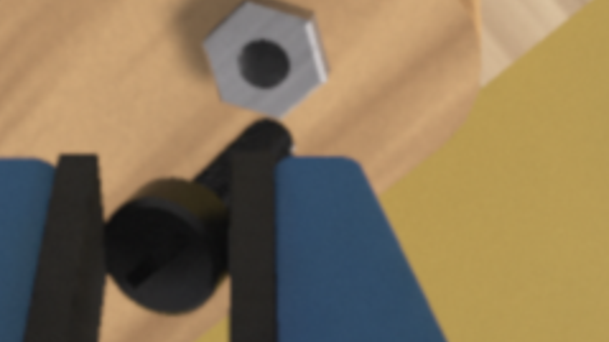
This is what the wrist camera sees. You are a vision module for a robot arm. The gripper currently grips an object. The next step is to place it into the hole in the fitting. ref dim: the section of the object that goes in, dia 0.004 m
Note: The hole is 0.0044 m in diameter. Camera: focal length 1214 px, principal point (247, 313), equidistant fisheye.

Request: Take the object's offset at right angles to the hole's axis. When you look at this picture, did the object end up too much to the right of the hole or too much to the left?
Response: right
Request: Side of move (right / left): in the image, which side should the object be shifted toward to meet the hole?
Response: Left
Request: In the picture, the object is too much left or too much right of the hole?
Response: Too much right
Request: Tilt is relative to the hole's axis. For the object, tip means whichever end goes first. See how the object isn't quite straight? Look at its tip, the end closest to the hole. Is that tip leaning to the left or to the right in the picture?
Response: Right
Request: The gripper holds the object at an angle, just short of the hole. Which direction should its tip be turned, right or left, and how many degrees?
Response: Left, 11 degrees
